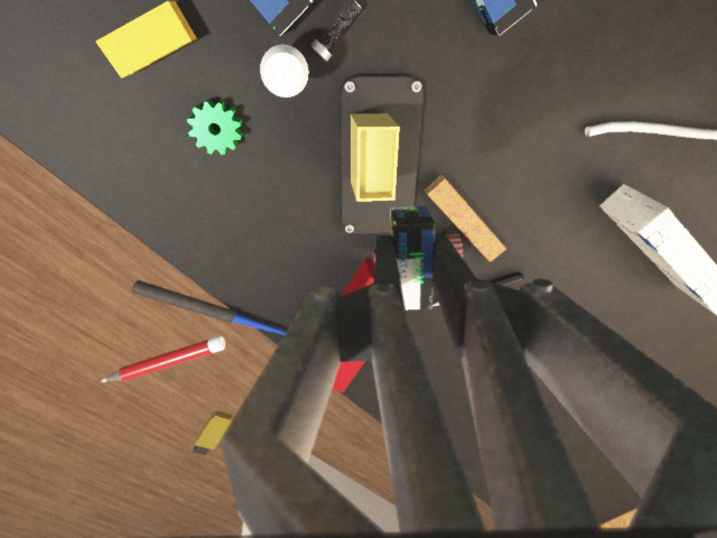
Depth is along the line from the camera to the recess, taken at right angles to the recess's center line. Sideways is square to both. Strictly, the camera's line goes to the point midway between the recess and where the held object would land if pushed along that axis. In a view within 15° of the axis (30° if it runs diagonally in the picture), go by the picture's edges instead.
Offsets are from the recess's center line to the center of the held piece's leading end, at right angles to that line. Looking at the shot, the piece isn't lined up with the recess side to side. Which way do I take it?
Right
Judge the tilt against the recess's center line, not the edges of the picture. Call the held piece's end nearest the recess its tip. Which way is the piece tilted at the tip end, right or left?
Right
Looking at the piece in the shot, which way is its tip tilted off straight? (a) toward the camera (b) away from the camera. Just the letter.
b
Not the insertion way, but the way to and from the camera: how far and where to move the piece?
5.1 mm closer to the camera
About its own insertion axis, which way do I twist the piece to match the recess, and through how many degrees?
Clockwise, through 3 degrees.
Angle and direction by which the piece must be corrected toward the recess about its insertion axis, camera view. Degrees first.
3° clockwise
